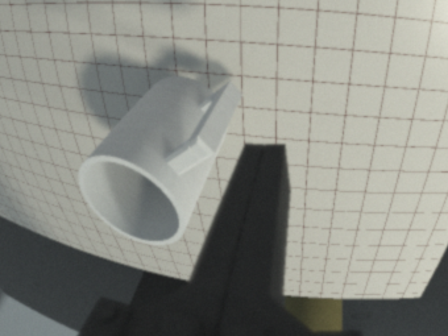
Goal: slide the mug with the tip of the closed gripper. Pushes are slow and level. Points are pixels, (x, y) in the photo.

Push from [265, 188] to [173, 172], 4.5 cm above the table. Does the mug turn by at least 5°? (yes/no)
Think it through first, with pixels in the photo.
In the photo, it goes mostly left.
The center of mass is at [169, 145].
The push's line passes below the center of mass.
Pushing left, below the center of mass, turns it clockwise.
Answer: yes
